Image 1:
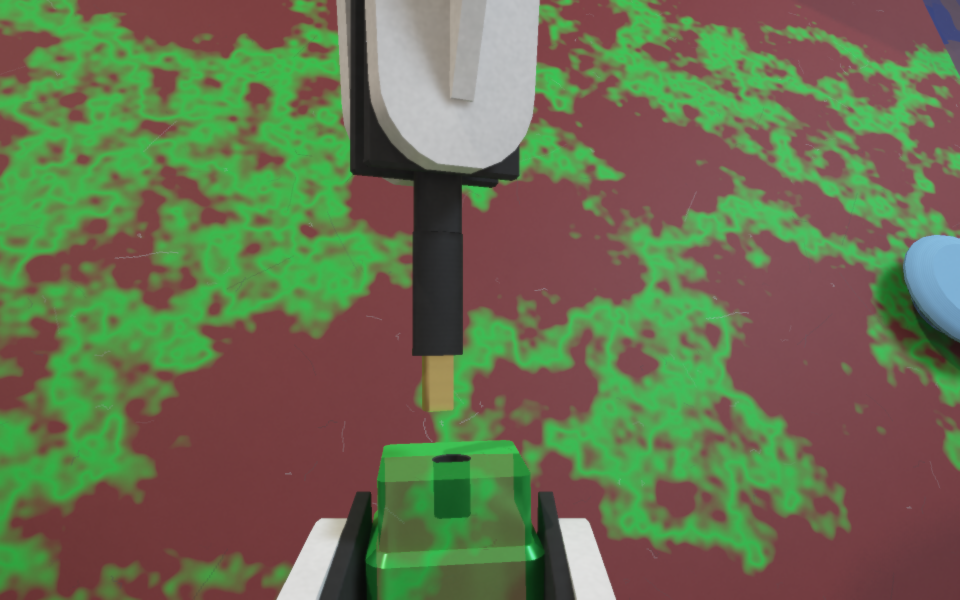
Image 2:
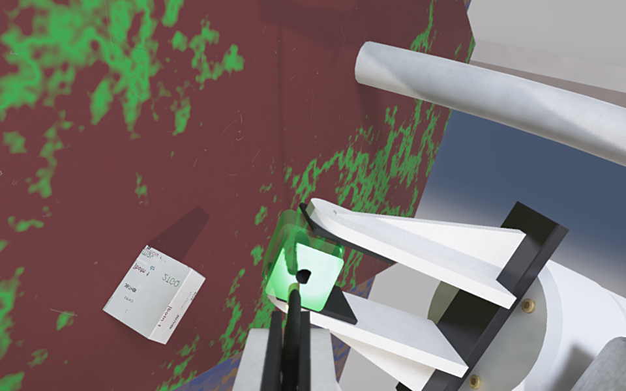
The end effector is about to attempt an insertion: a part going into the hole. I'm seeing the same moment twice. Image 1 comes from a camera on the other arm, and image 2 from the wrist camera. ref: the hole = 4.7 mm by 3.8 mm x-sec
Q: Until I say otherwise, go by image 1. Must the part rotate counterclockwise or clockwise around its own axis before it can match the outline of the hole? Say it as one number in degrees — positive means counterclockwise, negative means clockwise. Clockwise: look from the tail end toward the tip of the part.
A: -22
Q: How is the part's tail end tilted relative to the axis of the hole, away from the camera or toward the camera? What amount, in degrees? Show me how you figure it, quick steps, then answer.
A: If it were straight, the part would be seen about 79° from end-on
It's seen about 82° from end-on
Its tail end leans 82 - 79 = 3° away from the camera, so its tip points toward the camera
Answer: away, 3°
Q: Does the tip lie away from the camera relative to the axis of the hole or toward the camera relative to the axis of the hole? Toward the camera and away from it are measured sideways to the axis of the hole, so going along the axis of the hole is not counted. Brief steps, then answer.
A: Image 1: tip at (437, 410), hole at (451, 458)
Image 2: tip at (295, 288), hole at (304, 276)
Let g be the gap along the axis, d the offset away from image 1's camera, and s the offset to the right in image 1
s ≈ -1.6 mm
In image 1 it looks 6.2 mm out along the axis: 0.97 g + 0.26 d = 6.2
In image 2 it looks -2.5 mm across the axis (right is positive): -0.89 d + 0.46 s = -2.5
Solving: g = 5.9 mm, d = 2.0 mm
Answer: away
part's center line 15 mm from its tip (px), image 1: (437, 294)
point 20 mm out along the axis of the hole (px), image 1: (448, 302)
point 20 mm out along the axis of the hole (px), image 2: (306, 314)
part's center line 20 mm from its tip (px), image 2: (293, 327)
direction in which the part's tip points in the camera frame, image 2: [-0.01, -0.25, 0.97]
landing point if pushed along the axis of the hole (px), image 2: (295, 278)
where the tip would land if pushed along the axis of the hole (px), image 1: (438, 455)
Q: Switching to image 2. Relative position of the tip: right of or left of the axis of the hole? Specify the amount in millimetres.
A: left, 2.5 mm
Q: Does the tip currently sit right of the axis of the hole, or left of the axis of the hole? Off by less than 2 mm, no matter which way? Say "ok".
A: left
